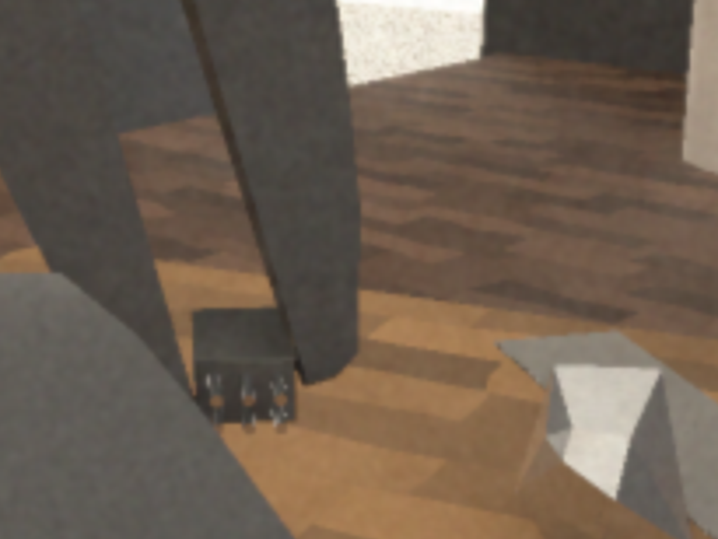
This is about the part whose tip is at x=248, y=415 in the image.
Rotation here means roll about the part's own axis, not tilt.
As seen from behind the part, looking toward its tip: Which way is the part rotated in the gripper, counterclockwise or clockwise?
counterclockwise
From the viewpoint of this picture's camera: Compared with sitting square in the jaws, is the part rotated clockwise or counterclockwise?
clockwise
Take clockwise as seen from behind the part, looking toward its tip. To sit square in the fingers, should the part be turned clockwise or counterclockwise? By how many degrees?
13° clockwise
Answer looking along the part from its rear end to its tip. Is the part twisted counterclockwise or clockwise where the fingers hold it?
counterclockwise
